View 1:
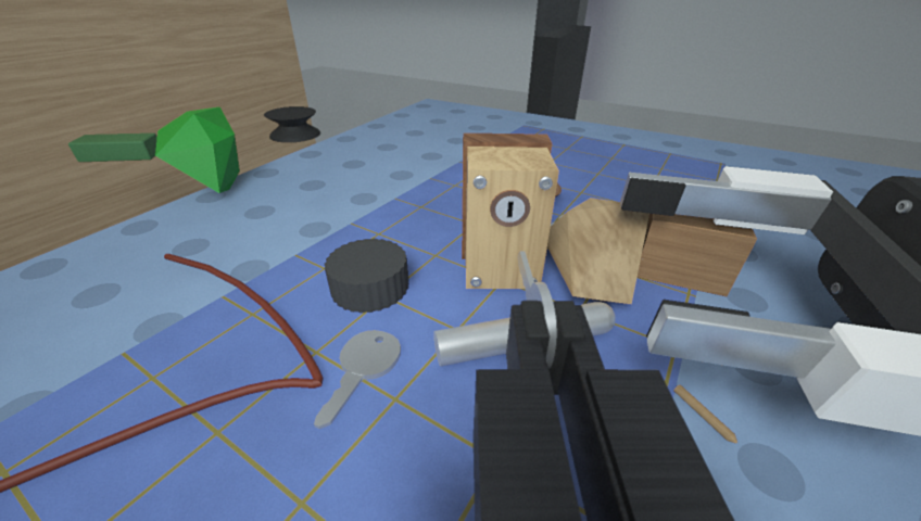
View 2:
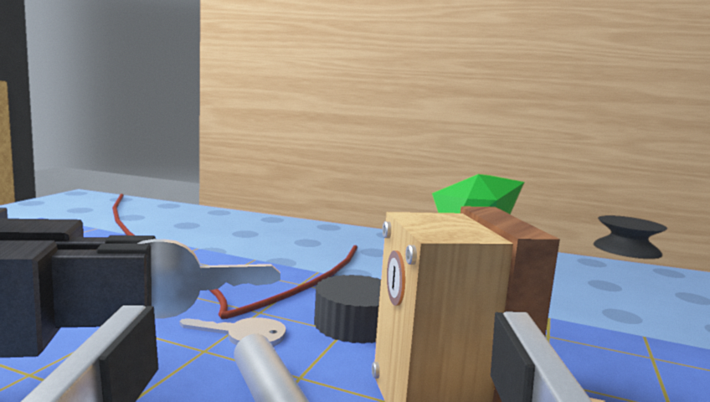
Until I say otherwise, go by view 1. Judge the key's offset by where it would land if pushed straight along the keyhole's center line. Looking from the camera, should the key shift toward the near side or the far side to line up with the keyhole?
Far side
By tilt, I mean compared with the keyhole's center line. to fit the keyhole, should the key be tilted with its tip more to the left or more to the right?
right
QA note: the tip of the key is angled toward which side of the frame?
Left
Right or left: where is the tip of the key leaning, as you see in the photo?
left
